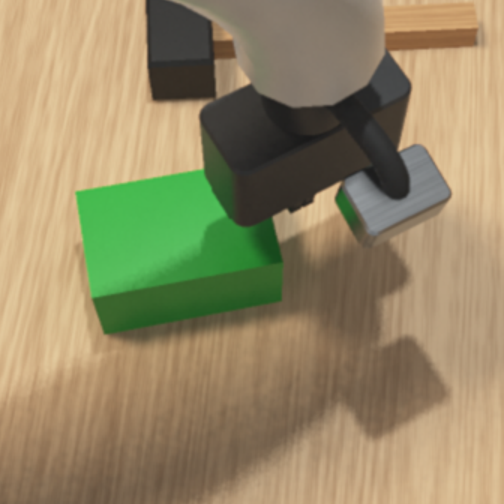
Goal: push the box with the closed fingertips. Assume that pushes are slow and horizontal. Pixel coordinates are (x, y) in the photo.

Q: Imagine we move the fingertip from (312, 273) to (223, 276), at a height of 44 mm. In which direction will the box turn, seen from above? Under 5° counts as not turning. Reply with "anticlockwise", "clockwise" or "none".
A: clockwise
